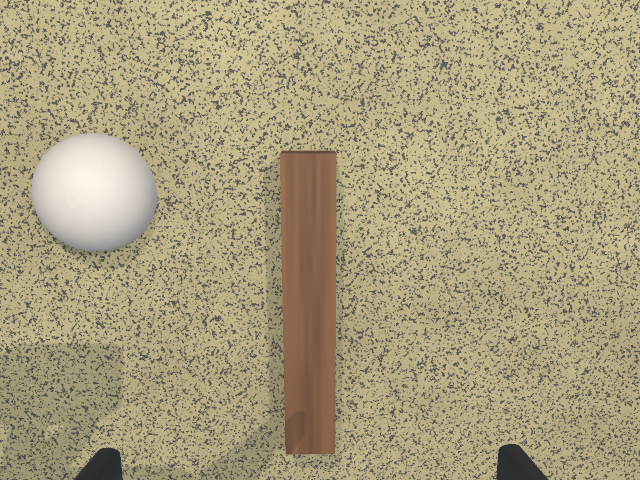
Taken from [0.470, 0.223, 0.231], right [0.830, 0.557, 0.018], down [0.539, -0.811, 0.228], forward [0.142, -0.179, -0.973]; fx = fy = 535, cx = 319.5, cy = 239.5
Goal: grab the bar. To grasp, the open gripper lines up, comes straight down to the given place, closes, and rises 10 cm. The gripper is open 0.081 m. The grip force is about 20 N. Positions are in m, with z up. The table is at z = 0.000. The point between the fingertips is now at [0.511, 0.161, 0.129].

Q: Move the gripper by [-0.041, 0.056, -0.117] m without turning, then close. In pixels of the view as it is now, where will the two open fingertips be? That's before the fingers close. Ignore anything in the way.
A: [200, 125] and [403, 126]

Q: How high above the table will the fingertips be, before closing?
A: 0.012 m

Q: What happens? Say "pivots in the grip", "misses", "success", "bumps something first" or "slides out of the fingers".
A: misses

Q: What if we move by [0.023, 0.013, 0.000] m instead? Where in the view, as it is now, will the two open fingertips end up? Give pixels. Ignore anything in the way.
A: [246, 474] and [617, 470]

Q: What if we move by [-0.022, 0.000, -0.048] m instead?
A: [111, 328] and [385, 326]

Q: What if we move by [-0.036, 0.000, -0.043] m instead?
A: [60, 308] and [346, 307]

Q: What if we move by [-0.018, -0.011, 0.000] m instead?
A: [23, 463] and [402, 459]

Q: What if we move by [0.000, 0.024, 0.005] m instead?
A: [172, 394] and [580, 391]

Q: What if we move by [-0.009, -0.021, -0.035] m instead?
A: [99, 426] and [384, 424]
